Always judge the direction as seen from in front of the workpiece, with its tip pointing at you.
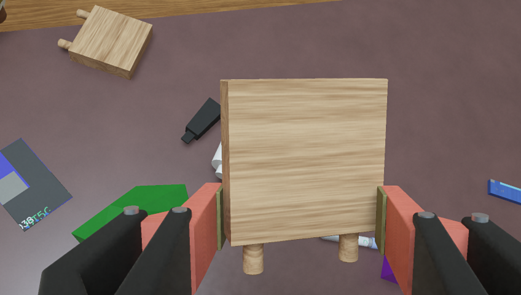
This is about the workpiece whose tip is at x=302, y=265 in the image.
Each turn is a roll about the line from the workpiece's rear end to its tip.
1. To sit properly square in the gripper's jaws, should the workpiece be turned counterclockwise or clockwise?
counterclockwise
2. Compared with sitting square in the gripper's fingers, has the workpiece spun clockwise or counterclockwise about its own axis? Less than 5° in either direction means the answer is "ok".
clockwise
